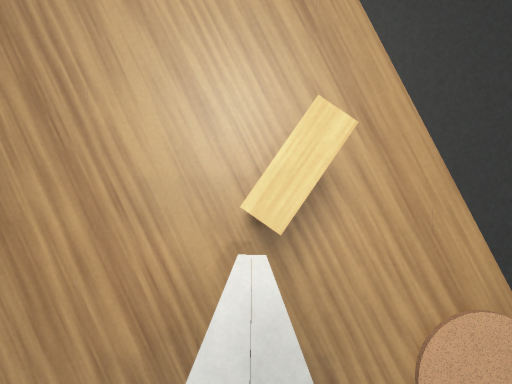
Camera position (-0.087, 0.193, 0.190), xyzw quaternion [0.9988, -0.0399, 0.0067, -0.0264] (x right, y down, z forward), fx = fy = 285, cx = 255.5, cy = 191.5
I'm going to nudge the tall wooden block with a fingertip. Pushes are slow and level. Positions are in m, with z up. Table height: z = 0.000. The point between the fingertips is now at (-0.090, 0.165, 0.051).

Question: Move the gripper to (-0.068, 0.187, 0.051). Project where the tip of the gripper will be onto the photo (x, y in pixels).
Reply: (292, 216)

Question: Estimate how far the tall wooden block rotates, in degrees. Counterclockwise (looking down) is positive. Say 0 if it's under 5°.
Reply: 13
